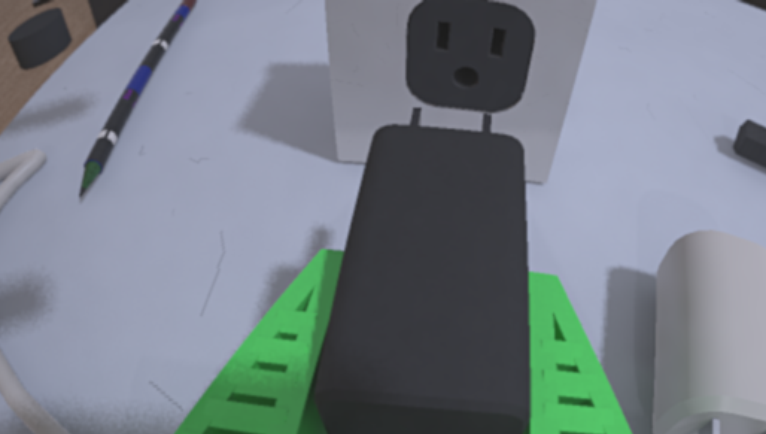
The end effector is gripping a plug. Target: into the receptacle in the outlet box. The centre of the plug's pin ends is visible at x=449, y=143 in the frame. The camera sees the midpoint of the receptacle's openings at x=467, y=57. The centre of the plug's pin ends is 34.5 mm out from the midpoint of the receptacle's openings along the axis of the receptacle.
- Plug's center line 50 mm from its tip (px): x=426, y=377
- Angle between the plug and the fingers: 1.9 degrees
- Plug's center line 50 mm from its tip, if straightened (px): x=414, y=376
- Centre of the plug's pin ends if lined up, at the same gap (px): x=454, y=143
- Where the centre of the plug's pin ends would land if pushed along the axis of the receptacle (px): x=463, y=58

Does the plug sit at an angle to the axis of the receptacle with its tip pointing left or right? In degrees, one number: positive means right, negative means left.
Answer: -1.9

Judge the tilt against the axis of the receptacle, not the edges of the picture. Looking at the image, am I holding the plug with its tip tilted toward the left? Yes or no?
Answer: Yes

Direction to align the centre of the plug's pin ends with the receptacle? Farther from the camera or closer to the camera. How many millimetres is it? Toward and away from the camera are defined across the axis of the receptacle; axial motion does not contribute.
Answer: 0 mm

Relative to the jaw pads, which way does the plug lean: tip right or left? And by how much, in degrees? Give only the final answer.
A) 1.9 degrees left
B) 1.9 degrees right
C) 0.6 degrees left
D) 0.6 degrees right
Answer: A
